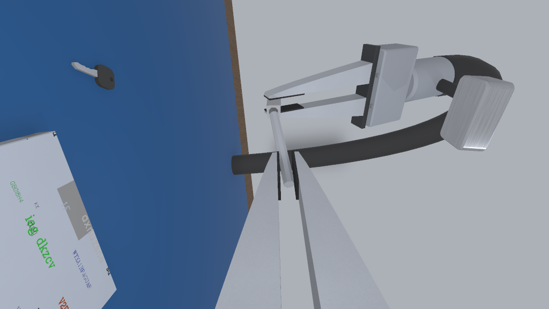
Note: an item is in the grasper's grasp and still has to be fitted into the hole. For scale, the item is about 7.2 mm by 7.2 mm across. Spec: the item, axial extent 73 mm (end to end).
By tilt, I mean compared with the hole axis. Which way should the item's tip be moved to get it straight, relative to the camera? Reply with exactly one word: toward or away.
away

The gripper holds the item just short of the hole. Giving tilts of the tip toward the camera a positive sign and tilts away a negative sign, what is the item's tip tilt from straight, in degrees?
+16°

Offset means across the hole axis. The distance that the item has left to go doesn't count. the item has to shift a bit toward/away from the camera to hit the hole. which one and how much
away, 3 mm

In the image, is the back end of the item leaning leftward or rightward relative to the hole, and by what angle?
Rightward, 11°
